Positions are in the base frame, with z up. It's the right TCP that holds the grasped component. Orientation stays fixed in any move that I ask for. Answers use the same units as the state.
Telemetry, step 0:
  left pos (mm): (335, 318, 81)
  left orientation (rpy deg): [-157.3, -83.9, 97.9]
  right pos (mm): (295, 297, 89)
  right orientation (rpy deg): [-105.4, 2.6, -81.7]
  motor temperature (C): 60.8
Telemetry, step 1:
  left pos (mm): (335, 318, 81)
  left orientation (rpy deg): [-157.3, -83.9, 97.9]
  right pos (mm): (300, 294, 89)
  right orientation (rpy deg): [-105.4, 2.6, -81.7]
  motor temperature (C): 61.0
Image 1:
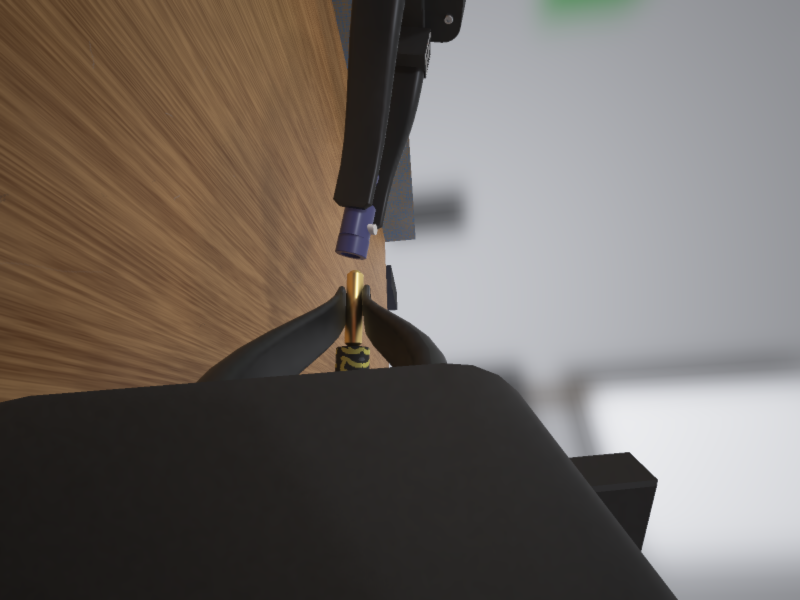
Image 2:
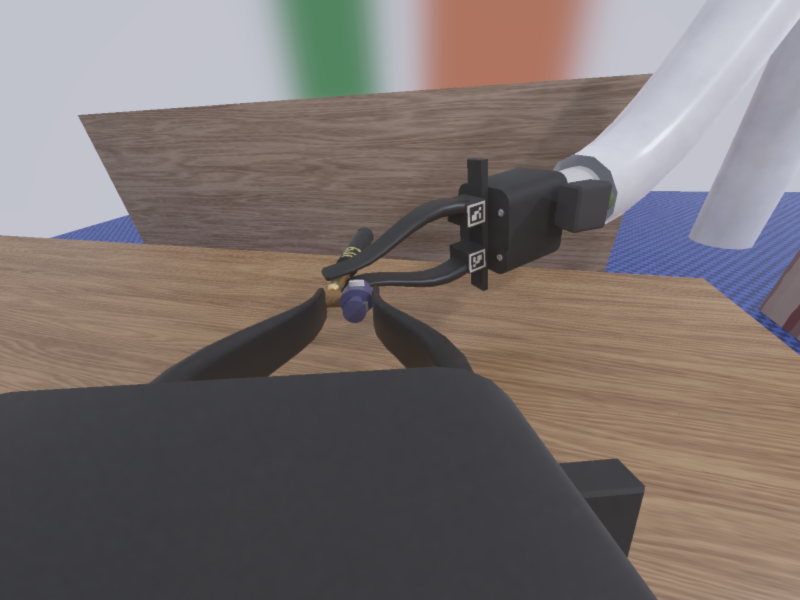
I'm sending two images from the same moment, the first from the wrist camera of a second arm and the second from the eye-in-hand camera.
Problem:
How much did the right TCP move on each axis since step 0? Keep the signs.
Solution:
(5, -3, 0)
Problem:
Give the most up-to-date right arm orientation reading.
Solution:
[-105.4, 2.6, -81.7]
